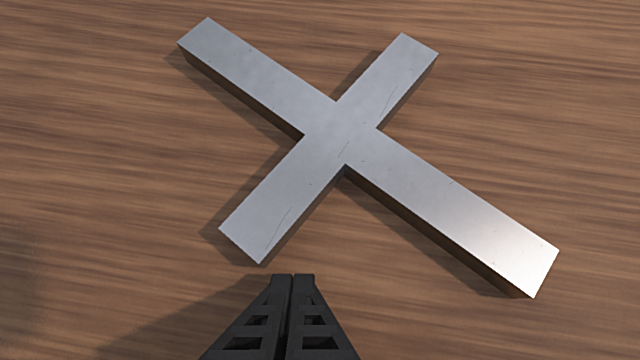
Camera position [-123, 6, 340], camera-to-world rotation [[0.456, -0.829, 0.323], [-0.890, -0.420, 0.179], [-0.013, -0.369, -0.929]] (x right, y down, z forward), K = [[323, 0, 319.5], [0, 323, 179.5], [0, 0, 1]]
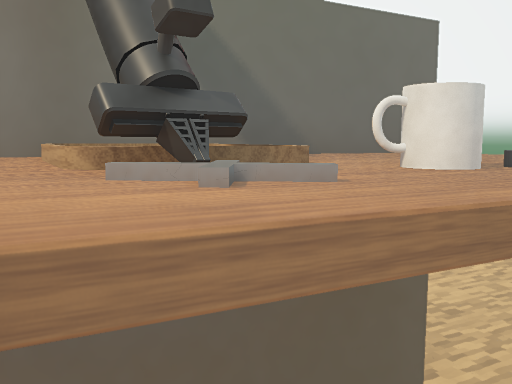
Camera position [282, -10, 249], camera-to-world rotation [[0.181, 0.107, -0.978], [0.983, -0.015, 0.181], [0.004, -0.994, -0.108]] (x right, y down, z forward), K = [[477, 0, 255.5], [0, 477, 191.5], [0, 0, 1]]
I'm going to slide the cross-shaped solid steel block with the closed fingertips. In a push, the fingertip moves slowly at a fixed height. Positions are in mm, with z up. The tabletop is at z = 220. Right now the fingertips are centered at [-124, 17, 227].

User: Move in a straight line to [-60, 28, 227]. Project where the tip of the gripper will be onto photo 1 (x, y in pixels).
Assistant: [346, 129]

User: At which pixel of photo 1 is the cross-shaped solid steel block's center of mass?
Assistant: [339, 139]

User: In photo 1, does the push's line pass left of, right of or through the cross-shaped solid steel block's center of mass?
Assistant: Through it

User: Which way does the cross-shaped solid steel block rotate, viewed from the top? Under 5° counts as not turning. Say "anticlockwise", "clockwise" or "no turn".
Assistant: no turn
